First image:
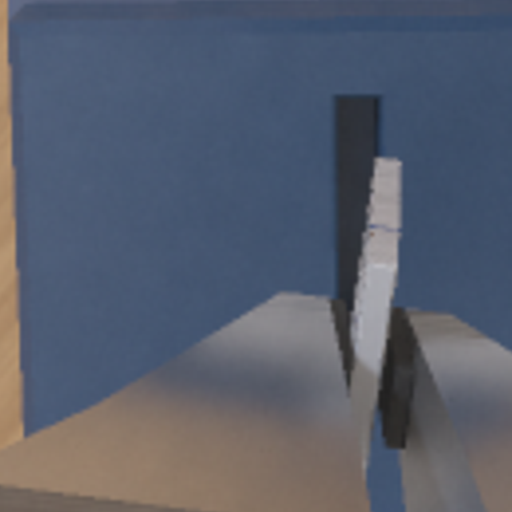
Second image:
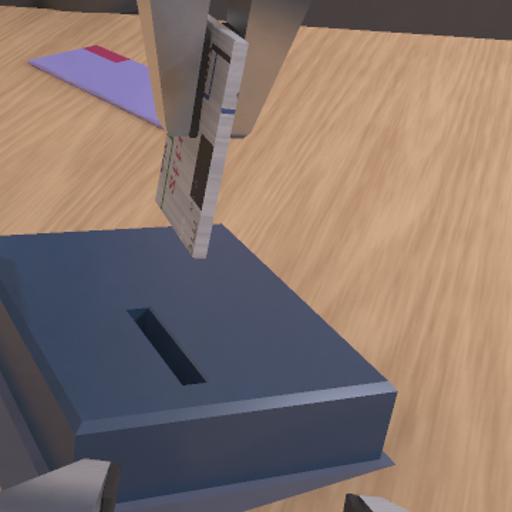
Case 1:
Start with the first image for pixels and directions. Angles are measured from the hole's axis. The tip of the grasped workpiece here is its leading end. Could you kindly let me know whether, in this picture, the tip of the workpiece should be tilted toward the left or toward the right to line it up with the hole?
The tip should be tilted toward the left.

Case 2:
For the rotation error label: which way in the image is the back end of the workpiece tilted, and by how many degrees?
Left, 4°

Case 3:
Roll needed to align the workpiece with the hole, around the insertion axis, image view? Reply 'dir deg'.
ccw 9

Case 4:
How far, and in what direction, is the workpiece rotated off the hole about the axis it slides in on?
9 degrees clockwise

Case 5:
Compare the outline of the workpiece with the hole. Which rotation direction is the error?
Clockwise
